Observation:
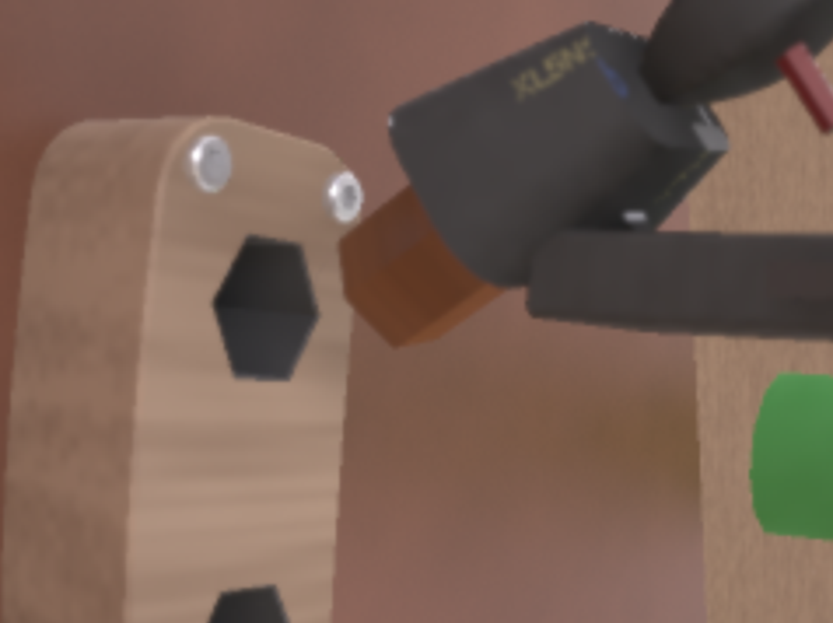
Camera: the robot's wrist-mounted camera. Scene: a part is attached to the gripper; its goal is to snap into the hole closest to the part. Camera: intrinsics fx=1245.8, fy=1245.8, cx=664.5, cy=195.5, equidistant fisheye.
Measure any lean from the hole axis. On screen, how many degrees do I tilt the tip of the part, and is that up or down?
33.8°, up
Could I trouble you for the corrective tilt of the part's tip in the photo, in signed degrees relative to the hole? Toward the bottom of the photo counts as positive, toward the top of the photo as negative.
-33.8°
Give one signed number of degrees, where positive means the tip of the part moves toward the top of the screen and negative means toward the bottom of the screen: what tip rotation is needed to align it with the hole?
33.8
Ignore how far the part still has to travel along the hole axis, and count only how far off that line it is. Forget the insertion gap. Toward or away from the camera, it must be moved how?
Toward the camera
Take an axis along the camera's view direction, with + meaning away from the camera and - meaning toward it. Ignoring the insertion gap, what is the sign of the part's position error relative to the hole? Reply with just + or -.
+
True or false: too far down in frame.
False
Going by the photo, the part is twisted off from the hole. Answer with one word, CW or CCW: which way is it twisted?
CCW
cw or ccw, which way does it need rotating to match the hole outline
cw
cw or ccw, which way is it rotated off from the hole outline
ccw
